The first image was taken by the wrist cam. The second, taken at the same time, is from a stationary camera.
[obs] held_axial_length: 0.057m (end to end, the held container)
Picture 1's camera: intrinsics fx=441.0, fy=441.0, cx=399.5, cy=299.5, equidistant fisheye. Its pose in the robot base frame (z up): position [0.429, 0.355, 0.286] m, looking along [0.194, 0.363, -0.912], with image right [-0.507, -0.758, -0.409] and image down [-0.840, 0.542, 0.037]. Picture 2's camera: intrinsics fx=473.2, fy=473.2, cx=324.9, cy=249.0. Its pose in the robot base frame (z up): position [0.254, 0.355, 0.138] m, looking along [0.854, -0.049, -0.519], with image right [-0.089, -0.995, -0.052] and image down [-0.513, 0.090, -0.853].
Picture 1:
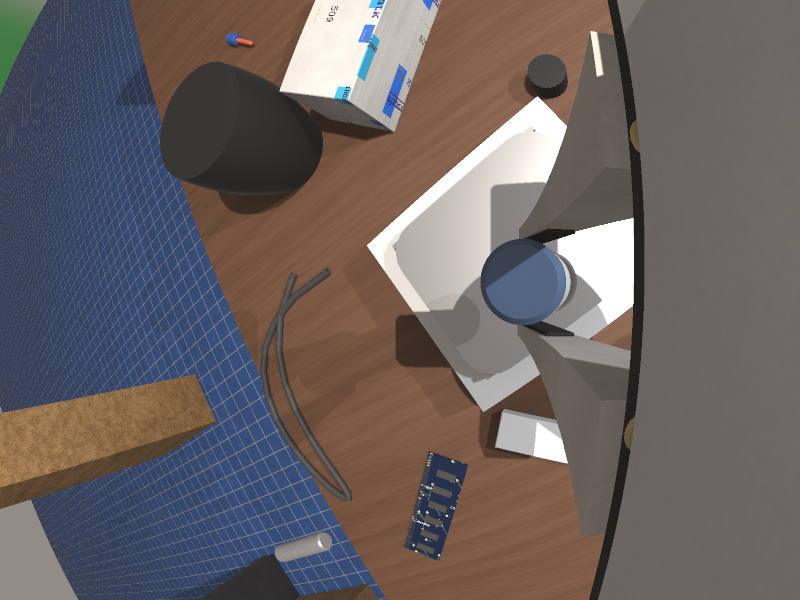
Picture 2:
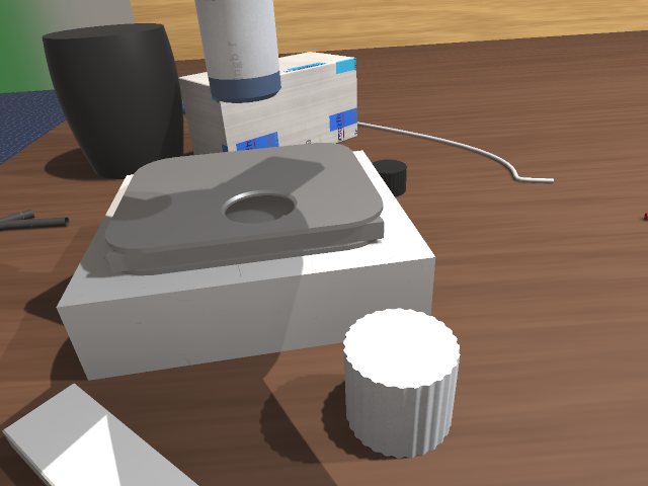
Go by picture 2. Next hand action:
It's lined up and straight, so guide it straight in.
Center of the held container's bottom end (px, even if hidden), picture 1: (540, 282)
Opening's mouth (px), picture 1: (546, 282)
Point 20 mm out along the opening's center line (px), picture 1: (542, 281)
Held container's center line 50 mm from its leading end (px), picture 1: (524, 282)
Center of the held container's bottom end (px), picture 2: (247, 95)
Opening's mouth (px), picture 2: (259, 205)
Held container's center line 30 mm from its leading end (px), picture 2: (235, 6)
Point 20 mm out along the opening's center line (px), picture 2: (253, 161)
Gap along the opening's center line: 47 mm
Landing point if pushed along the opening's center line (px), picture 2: (262, 206)
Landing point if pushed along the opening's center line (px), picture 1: (549, 282)
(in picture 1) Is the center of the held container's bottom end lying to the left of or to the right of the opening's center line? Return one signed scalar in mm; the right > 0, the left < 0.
2
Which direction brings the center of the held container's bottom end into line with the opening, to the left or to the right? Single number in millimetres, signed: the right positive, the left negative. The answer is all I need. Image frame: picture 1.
-2
